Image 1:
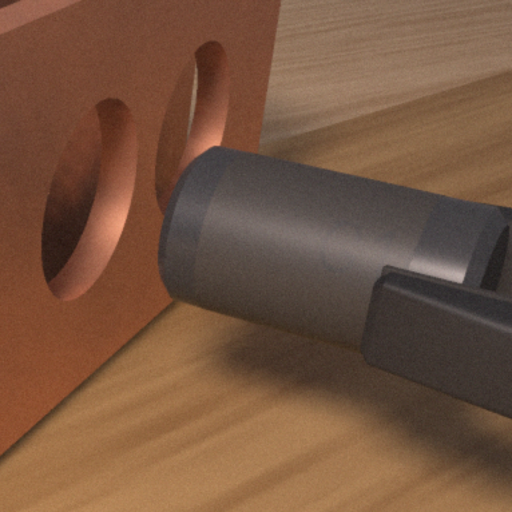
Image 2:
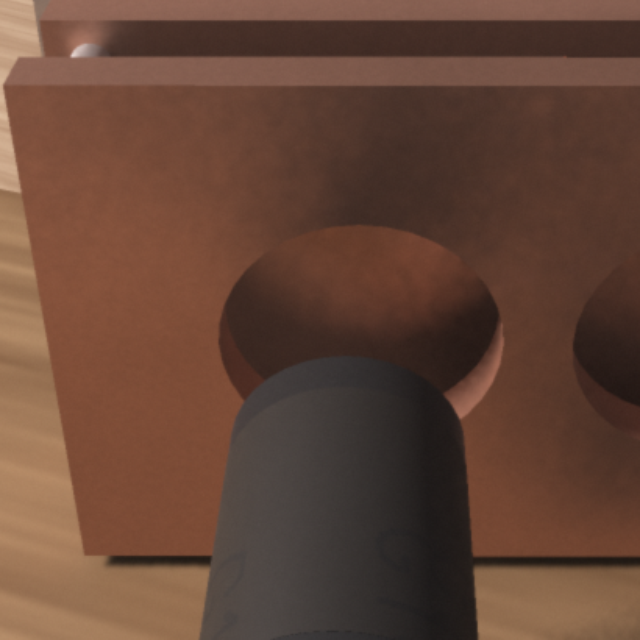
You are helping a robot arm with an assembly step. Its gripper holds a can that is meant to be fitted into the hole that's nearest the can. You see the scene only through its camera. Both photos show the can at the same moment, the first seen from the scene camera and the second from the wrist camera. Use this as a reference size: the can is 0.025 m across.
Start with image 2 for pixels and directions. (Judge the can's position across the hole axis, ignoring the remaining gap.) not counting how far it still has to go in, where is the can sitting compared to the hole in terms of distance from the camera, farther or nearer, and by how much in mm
nearer, 1.1 mm
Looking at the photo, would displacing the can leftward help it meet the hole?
No
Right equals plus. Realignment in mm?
1.0 mm
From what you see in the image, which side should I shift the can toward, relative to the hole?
The right
